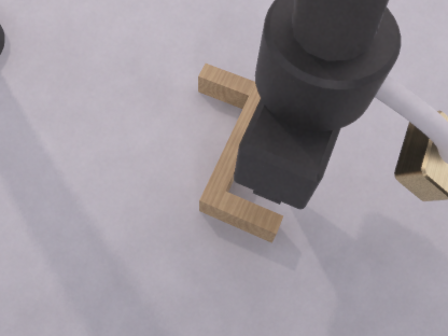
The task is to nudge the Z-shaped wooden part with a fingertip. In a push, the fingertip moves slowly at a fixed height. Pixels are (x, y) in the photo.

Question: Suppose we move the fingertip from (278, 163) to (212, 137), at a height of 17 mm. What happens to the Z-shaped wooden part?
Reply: It slides along with almost no turn.
